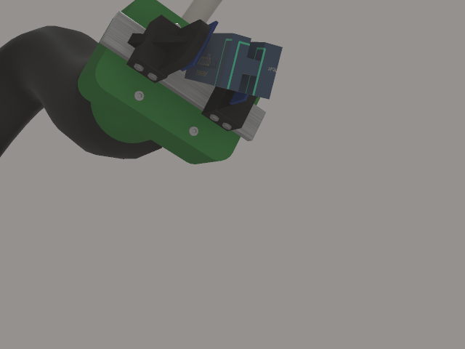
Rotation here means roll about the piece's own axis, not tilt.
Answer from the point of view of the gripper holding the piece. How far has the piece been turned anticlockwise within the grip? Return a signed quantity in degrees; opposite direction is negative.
-19

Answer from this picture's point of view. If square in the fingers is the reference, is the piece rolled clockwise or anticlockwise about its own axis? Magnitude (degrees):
anticlockwise, 19 deg
